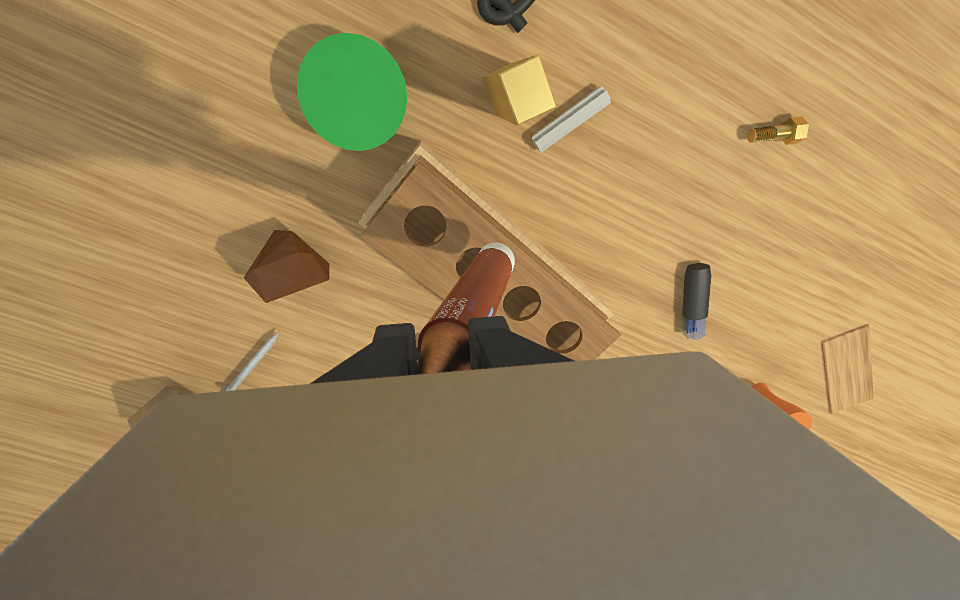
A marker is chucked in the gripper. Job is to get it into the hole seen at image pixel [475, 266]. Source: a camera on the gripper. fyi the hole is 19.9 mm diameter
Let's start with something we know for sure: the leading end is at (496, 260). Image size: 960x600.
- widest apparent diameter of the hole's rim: 40 px
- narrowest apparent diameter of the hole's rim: 37 px
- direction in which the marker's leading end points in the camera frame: [0.17, -0.32, 0.93]
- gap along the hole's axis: 23.3 mm
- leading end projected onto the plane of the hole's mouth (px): (490, 244)
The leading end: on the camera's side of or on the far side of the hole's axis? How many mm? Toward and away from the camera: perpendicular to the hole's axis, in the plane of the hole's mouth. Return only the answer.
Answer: camera's side, 9.1 mm
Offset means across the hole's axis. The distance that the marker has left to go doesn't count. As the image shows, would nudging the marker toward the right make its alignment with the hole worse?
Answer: Yes
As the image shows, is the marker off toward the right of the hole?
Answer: Yes
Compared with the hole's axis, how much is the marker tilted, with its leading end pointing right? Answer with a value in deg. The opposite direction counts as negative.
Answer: 12
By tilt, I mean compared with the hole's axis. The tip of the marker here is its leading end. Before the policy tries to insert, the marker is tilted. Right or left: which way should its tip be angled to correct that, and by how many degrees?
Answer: Left, 12 degrees
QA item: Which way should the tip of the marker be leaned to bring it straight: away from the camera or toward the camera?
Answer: The tip should be leaned 9° toward the camera.
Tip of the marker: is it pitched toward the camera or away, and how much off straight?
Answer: Away, 9°
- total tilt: 15°
